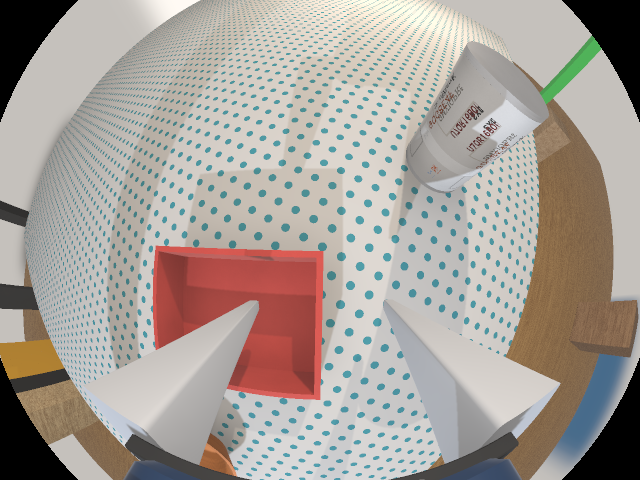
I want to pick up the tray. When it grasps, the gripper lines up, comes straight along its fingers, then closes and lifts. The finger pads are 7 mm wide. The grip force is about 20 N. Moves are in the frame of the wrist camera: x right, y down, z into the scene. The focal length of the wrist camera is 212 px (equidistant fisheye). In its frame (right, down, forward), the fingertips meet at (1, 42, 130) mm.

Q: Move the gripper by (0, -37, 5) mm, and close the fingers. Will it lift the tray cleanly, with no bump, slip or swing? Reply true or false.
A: false
